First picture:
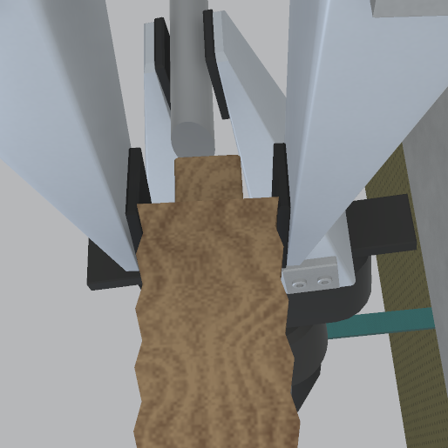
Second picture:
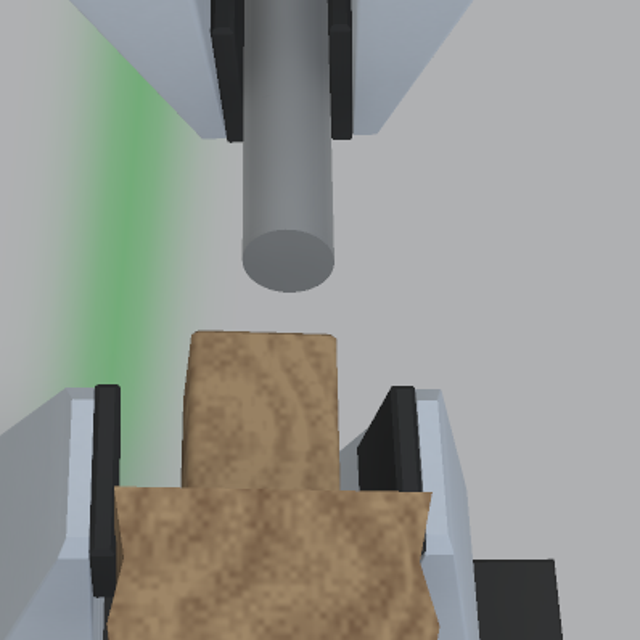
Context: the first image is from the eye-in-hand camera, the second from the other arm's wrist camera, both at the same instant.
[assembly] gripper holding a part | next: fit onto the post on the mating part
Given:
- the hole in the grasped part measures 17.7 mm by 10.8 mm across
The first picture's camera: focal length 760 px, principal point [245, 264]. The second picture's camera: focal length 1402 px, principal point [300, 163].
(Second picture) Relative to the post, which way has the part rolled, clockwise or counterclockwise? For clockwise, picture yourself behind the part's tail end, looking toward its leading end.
Clockwise

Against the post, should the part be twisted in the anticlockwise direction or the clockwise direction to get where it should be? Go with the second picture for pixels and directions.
anticlockwise

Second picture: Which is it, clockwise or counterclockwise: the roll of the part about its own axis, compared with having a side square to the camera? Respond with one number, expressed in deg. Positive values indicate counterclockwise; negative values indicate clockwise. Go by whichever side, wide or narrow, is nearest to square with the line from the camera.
-4.8

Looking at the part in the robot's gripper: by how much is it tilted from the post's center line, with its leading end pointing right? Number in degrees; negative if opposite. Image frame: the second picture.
0.0

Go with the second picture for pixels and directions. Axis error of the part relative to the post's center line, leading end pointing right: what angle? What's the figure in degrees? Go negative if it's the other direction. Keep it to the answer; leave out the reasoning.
0.0

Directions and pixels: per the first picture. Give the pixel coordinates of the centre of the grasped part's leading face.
[209, 184]

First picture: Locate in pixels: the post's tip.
[193, 145]

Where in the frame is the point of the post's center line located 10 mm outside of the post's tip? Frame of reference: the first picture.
[194, 181]

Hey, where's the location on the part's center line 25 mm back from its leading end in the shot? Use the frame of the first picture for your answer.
[213, 286]

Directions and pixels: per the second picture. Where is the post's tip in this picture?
[288, 262]

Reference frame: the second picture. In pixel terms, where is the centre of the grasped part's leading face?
[255, 368]

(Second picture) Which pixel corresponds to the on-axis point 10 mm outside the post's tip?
[289, 354]

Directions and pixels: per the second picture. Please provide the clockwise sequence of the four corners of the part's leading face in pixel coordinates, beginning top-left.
[191, 328], [337, 333], [311, 402], [182, 399]

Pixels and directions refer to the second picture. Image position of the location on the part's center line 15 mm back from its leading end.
[255, 519]

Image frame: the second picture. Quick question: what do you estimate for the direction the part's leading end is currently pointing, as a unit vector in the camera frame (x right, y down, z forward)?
[-0.01, -0.88, 0.47]

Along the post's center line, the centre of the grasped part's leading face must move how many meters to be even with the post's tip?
0.0113 m

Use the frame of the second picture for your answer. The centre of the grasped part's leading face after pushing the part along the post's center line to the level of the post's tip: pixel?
[256, 263]

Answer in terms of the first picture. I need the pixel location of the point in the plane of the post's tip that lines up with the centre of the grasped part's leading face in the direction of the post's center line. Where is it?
[207, 143]
